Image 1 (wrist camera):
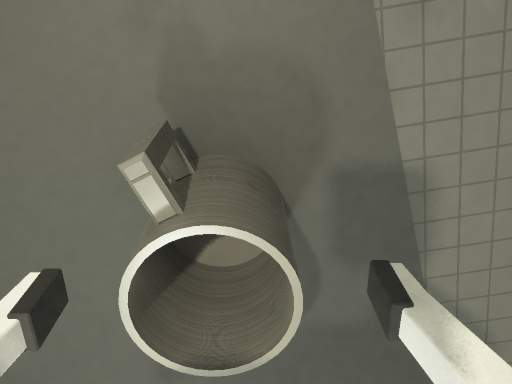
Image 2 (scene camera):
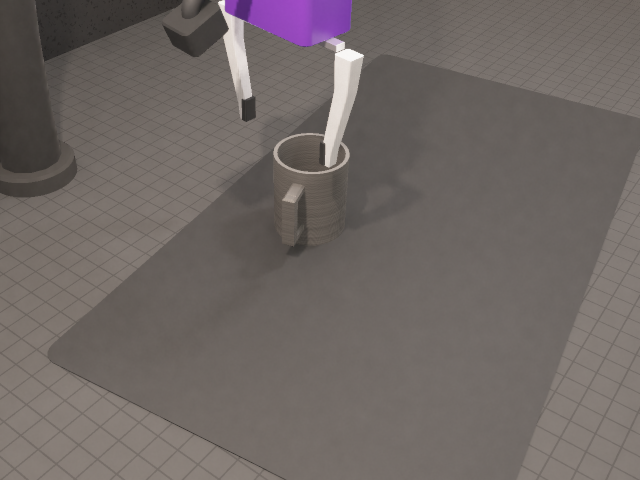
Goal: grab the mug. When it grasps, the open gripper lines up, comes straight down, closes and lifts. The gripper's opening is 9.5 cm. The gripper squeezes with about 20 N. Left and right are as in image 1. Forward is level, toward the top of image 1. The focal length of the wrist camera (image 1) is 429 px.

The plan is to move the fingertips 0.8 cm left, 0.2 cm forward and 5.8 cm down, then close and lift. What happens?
It's held firmly, and lifts cleanly.
